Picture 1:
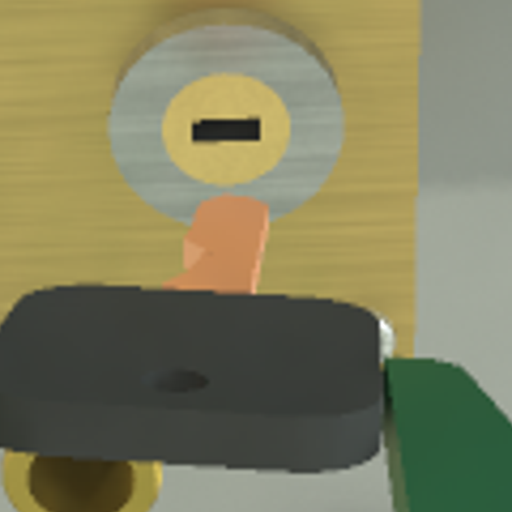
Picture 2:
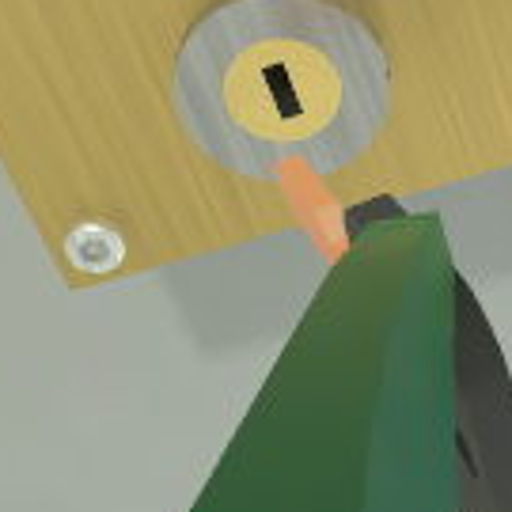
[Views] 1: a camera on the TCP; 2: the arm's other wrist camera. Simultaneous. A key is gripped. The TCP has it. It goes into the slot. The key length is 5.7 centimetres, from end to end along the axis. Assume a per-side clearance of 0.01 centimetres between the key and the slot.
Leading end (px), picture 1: (234, 207)
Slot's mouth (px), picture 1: (226, 130)
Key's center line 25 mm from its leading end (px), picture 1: (211, 283)
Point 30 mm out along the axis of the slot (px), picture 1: (236, 311)
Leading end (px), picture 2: (287, 170)
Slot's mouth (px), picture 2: (282, 91)
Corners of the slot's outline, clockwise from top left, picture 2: (260, 68), (282, 61), (304, 113), (282, 119)
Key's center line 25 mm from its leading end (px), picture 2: (364, 275)
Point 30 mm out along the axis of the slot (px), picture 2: (271, 257)
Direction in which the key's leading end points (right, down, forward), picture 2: [-0.33, -0.33, 0.88]
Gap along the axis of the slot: 15.6 mm
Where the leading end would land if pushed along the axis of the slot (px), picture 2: (291, 91)
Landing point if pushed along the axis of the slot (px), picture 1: (229, 121)
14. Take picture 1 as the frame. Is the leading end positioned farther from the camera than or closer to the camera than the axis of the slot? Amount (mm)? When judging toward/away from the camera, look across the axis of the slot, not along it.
0.9 mm closer
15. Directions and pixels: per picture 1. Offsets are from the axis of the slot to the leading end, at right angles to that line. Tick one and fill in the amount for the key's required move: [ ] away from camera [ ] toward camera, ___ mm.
Away from camera, 0.9 mm
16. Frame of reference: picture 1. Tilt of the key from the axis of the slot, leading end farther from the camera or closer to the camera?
Farther
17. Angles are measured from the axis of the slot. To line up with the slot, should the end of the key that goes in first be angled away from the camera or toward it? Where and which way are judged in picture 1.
toward
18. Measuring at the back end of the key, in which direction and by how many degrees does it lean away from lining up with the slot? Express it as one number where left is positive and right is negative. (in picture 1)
+4.7°
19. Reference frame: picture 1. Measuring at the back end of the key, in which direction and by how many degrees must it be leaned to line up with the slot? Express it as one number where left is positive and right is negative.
-4.7°
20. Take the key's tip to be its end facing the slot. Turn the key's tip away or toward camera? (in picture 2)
toward
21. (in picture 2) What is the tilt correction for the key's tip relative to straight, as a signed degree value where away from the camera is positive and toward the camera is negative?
-12.4°
